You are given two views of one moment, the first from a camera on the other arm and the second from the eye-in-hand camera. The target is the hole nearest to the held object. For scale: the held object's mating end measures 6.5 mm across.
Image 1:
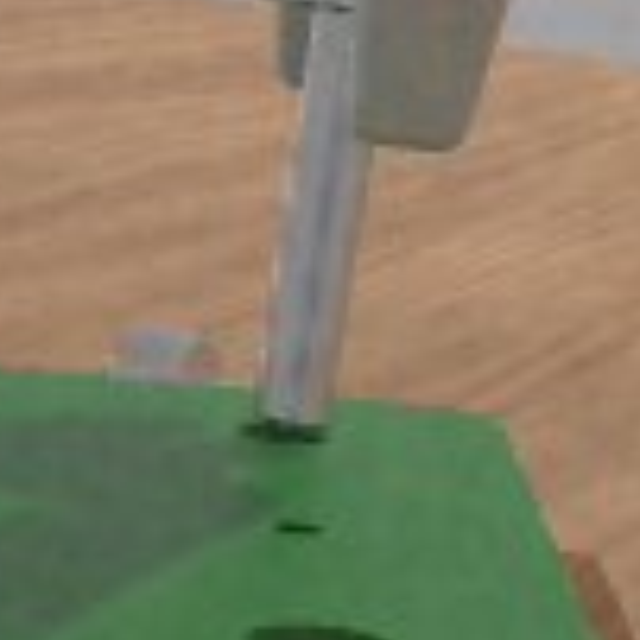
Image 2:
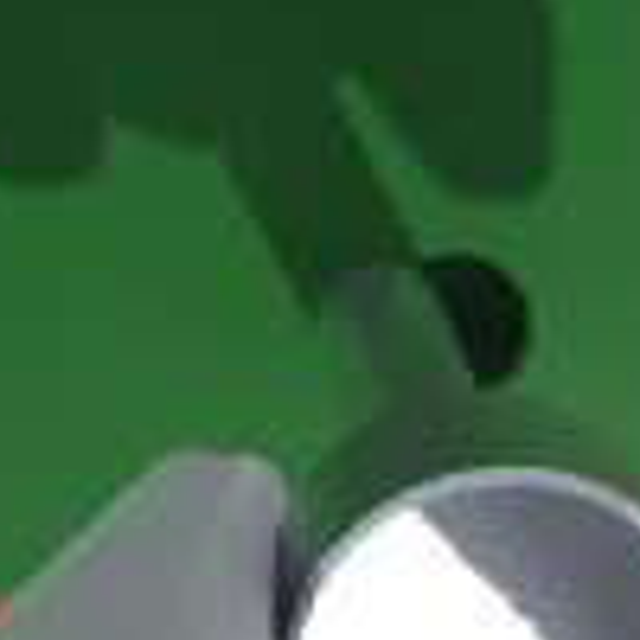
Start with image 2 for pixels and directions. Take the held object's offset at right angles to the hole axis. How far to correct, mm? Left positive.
-3.9 mm
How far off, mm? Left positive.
3.9 mm
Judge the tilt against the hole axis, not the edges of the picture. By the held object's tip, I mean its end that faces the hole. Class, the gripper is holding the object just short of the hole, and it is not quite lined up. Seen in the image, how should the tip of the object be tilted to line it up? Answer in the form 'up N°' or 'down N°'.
down 6°
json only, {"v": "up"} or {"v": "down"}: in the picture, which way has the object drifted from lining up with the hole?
{"v": "up"}
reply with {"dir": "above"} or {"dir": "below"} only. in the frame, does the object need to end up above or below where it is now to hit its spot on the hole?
{"dir": "below"}
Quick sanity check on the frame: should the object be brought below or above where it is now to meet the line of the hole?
Below
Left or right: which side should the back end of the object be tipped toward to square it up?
Left
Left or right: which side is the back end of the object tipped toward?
Right
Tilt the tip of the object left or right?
Right
